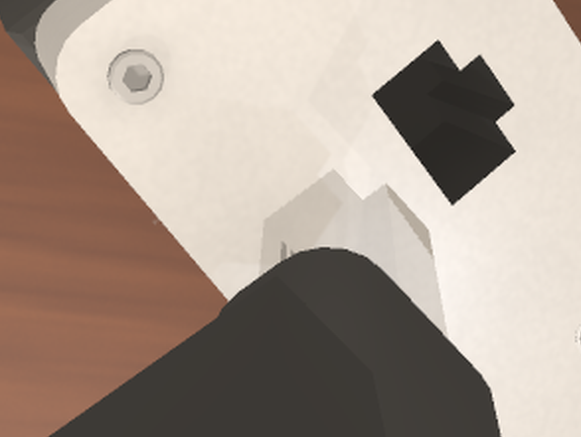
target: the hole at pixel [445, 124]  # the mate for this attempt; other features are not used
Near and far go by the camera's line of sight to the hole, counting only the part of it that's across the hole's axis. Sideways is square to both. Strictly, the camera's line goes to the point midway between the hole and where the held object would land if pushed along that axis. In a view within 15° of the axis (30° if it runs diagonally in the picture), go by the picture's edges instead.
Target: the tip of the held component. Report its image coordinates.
(348, 246)
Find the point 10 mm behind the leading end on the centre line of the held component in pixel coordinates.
(352, 323)
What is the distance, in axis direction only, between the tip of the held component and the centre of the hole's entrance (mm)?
8.2 mm
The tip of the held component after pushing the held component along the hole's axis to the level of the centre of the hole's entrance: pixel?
(316, 218)
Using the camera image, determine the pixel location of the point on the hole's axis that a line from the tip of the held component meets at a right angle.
(489, 143)
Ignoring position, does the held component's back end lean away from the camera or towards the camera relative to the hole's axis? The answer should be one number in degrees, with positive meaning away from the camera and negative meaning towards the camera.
-7.0
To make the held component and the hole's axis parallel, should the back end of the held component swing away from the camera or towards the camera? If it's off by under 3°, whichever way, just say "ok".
away
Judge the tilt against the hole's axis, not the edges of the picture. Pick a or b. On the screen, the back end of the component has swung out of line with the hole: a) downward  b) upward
a
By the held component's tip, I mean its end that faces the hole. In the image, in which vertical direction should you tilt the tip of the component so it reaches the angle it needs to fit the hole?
Down
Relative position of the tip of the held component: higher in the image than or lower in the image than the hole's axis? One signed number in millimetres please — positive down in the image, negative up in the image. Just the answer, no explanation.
12.1
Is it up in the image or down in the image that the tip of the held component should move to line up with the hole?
up
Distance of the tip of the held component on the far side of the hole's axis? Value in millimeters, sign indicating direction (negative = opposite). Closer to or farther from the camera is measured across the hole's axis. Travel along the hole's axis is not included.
-5.5
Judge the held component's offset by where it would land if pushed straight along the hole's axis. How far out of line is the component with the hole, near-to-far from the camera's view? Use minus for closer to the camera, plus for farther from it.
-5.5 mm
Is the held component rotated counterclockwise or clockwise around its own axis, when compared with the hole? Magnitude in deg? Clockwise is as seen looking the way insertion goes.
counterclockwise, 5.0°
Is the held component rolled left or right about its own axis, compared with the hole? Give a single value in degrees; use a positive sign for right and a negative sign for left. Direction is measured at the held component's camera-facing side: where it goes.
-5.0
